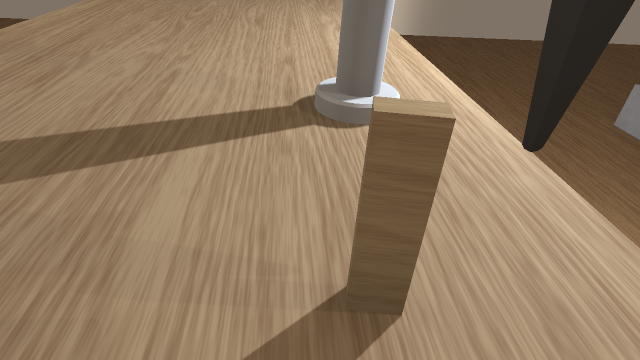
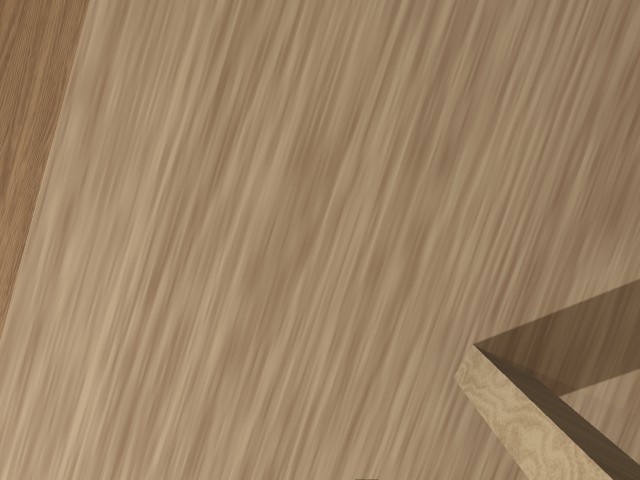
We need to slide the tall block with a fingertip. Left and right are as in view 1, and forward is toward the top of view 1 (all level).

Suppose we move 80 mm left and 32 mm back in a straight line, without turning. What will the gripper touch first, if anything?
The tall block
